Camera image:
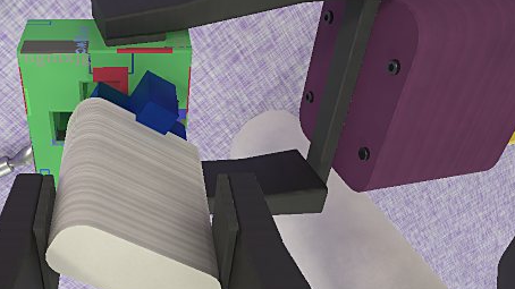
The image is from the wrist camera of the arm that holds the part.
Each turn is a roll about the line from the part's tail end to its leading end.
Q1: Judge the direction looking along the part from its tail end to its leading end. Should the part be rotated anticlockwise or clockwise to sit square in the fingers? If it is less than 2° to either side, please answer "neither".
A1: Anticlockwise
